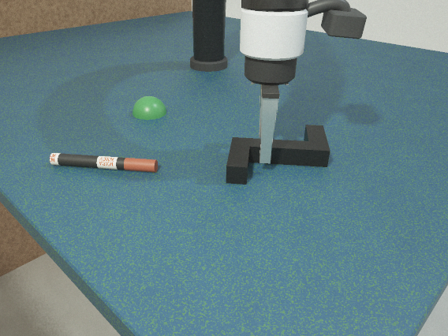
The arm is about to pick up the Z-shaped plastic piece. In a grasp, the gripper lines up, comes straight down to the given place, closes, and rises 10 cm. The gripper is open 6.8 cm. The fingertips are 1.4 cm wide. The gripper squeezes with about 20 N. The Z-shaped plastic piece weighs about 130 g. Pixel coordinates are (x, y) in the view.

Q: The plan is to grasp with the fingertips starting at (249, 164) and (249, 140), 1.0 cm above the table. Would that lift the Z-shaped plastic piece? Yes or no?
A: No
